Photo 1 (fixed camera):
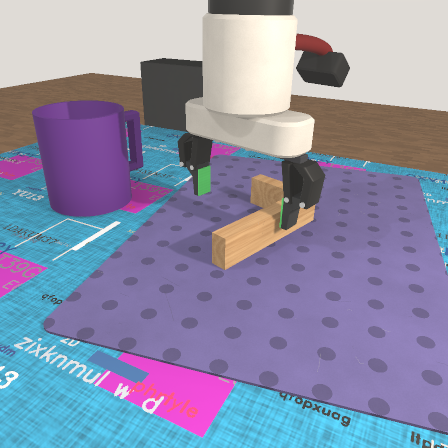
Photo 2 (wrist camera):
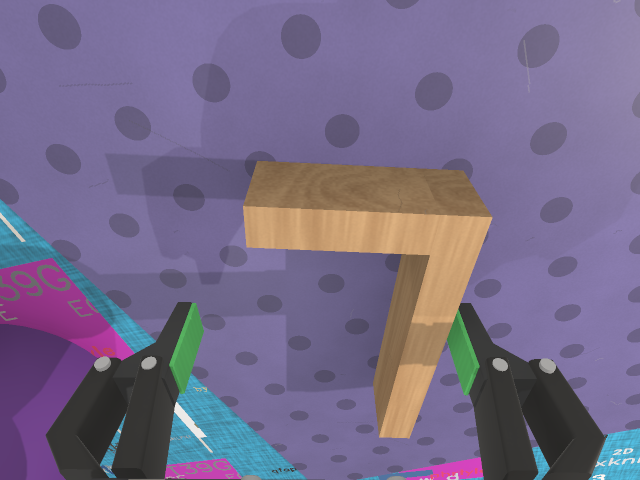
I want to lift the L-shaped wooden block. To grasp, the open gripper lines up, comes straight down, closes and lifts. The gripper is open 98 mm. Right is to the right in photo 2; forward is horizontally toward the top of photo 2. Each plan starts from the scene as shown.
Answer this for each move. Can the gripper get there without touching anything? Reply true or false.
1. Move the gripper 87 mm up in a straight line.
true
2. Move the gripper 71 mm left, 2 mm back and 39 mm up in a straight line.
false
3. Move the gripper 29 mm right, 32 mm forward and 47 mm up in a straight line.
true
